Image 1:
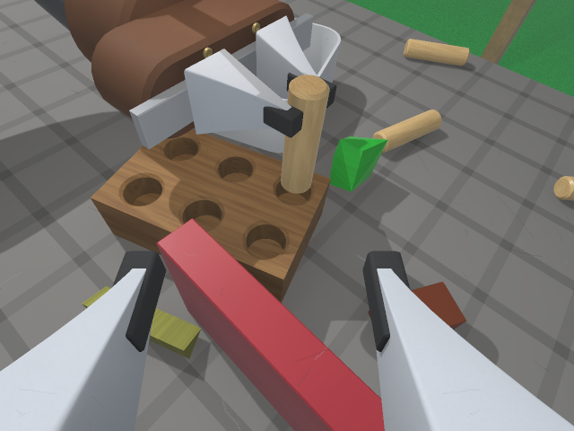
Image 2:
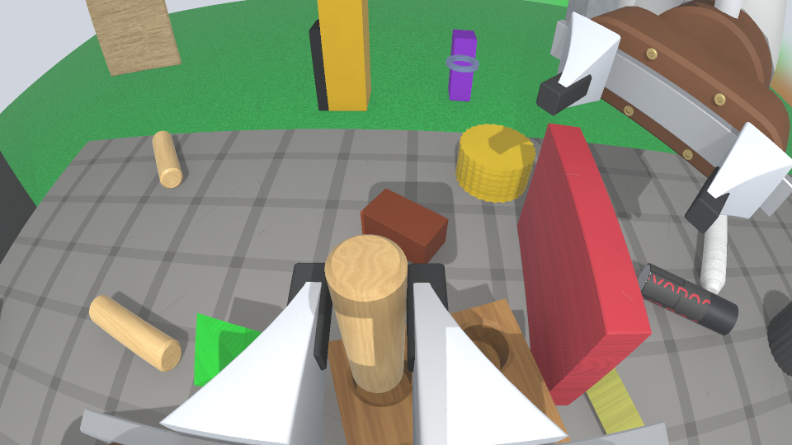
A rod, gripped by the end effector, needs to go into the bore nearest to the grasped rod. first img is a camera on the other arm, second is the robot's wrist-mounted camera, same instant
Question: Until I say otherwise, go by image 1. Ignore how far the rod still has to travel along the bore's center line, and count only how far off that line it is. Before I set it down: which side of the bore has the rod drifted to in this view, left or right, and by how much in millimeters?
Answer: Right, 0.7 millimeters

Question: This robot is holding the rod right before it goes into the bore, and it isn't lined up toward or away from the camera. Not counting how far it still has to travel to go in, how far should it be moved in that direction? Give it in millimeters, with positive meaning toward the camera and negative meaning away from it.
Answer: +1.1 mm

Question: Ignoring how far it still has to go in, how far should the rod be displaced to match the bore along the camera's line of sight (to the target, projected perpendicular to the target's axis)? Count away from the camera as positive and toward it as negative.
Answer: -1.1 mm

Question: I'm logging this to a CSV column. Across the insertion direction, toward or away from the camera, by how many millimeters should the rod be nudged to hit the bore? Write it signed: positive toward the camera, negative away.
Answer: 1.1
